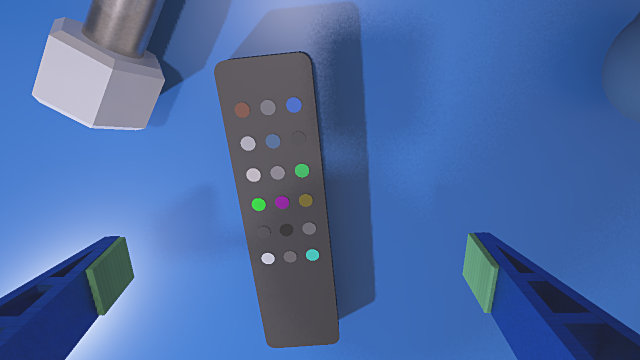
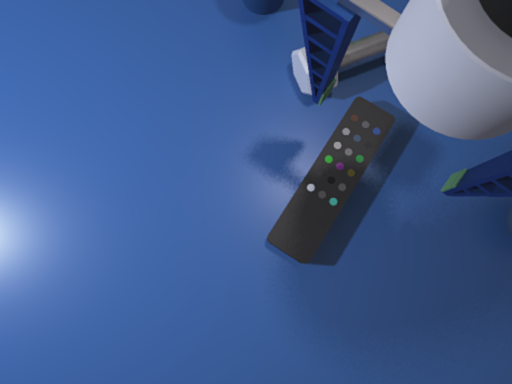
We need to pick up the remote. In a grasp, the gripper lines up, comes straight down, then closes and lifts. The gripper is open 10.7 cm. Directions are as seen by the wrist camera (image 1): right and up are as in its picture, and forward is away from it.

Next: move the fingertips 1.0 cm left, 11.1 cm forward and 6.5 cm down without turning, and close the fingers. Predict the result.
It's held firmly, and lifts cleanly.
